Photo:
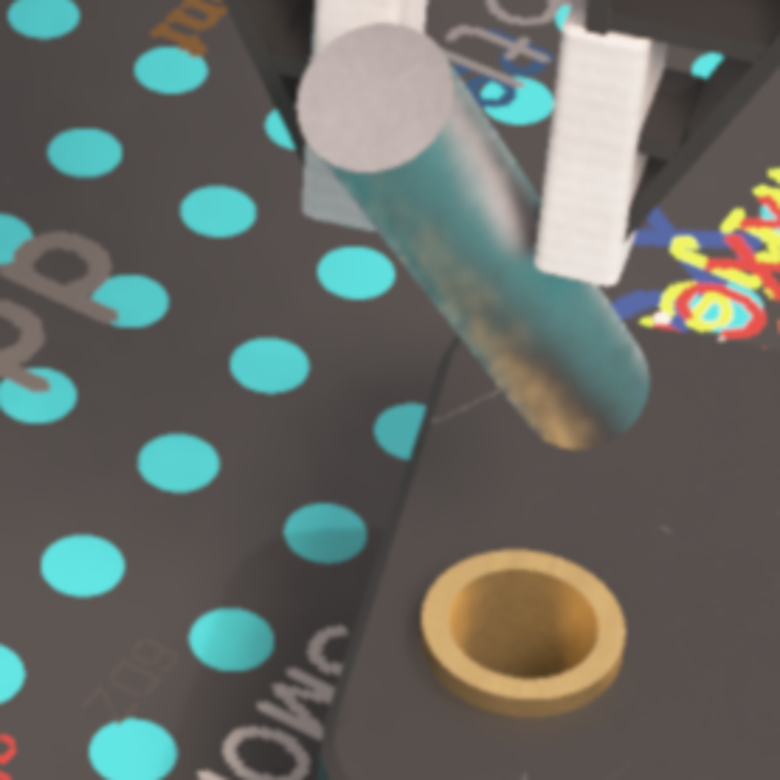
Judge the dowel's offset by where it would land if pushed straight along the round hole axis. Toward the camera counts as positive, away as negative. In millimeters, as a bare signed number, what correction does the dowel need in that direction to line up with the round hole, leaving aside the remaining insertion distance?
-2.9
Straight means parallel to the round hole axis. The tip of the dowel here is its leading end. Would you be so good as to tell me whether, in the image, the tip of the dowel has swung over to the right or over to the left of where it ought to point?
It has swung 15° over to the right.
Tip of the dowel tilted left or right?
Right
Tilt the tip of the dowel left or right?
Left
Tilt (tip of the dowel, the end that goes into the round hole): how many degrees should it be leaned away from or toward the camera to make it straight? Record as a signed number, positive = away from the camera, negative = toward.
-30°
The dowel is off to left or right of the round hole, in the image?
Right
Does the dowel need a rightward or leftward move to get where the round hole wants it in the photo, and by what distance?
Leftward, 2.5 mm
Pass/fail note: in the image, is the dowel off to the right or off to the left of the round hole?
Off to the right
